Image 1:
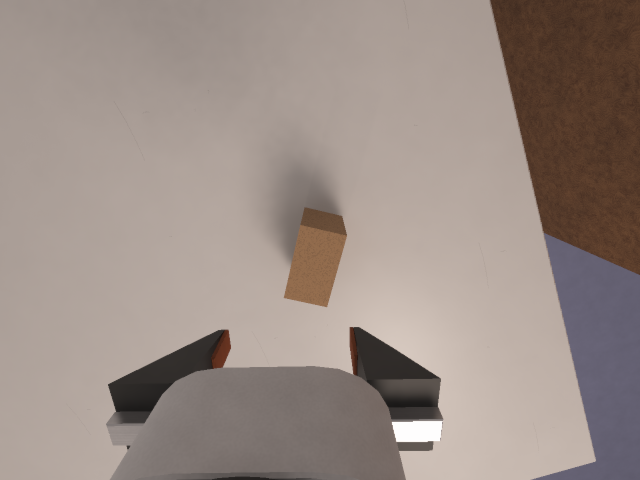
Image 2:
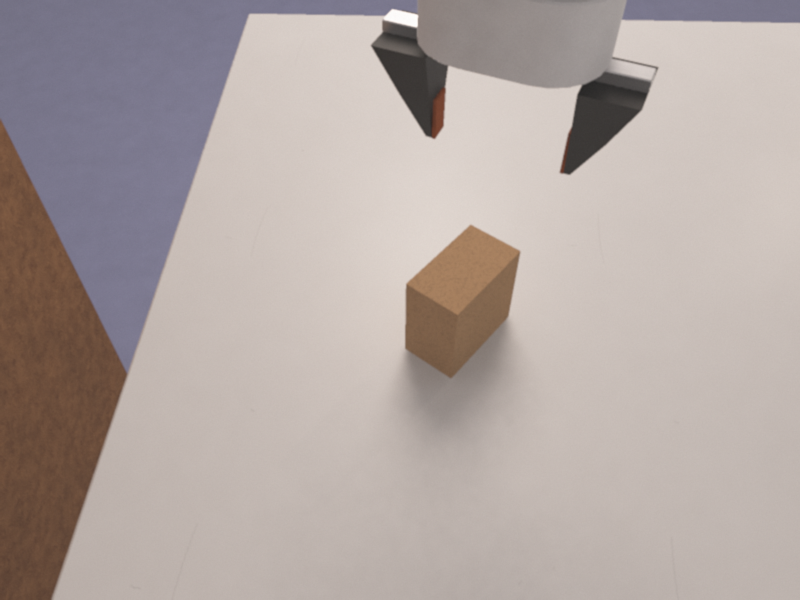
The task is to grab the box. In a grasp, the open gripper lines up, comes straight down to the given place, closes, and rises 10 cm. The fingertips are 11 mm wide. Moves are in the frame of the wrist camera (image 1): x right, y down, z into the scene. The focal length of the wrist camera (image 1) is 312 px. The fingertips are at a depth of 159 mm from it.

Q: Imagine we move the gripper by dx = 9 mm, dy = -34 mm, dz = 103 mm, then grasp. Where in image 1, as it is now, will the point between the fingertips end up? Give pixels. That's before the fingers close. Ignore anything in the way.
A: (311, 258)

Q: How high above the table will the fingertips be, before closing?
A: 34 mm

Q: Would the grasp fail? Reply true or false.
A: false

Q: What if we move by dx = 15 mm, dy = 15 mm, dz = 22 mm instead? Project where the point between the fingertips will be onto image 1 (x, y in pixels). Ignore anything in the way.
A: (319, 350)

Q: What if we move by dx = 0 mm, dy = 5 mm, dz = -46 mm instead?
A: (277, 389)

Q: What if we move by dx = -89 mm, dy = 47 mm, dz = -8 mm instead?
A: (103, 439)

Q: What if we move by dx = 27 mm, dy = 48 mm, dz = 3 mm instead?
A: (341, 428)
